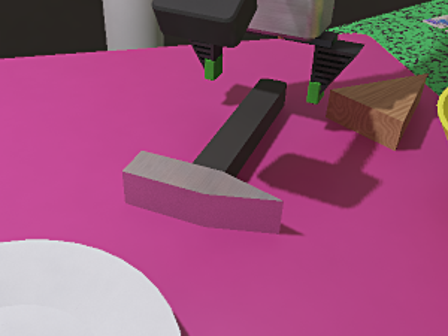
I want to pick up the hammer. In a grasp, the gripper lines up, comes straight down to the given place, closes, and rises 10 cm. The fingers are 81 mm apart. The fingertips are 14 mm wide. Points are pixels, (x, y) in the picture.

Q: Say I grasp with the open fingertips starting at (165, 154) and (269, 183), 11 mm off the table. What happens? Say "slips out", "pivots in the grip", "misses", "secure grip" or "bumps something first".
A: secure grip
